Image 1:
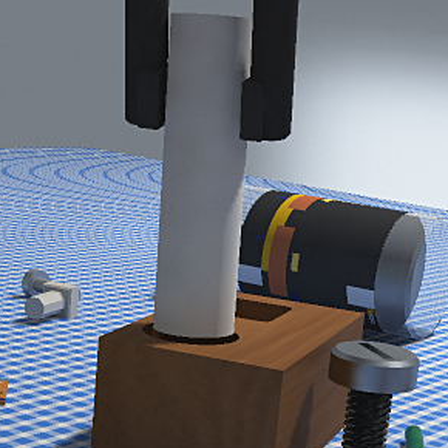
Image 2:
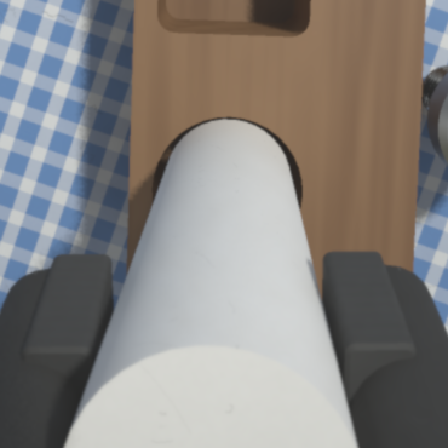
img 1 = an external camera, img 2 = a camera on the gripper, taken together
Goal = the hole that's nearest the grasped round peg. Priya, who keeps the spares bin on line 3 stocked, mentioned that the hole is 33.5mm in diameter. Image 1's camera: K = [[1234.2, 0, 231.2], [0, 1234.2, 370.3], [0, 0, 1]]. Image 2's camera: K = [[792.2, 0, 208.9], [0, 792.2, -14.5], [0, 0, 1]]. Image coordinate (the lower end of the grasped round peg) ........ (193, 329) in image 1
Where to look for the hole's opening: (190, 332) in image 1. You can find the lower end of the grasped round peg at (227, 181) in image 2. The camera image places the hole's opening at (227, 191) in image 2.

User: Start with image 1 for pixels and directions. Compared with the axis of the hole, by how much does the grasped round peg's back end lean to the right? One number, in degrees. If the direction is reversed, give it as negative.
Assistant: -1

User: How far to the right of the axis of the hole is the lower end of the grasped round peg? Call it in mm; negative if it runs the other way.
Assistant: 0.8

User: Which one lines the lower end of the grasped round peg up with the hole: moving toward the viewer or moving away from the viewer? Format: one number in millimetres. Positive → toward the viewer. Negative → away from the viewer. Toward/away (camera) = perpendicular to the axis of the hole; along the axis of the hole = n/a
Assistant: 2.3

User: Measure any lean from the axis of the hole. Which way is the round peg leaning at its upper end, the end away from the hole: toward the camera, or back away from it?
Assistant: Back away from it

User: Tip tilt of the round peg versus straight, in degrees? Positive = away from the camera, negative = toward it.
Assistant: -2°
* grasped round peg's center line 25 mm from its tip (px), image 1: (198, 257)
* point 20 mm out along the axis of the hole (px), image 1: (195, 275)
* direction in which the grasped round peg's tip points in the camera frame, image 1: [-0.07, 0.97, 0.22]
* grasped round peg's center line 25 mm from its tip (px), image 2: (225, 217)
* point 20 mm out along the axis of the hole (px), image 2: (229, 222)
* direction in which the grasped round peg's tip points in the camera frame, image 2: [0.04, -0.03, 1.00]
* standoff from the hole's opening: 0.7 mm
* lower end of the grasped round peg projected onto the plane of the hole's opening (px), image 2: (227, 181)
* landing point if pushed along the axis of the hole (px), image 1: (193, 331)

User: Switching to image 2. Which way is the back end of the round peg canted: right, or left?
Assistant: It's canted left.
